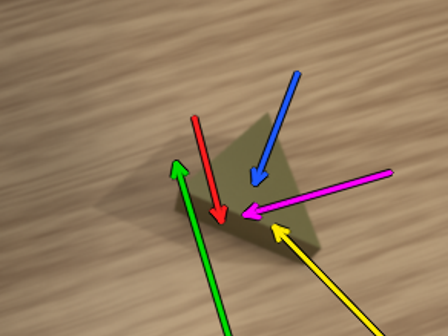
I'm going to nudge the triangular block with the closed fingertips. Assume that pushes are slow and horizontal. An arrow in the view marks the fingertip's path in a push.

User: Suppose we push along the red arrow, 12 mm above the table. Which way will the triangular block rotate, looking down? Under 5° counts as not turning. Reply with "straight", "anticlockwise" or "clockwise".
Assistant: anticlockwise
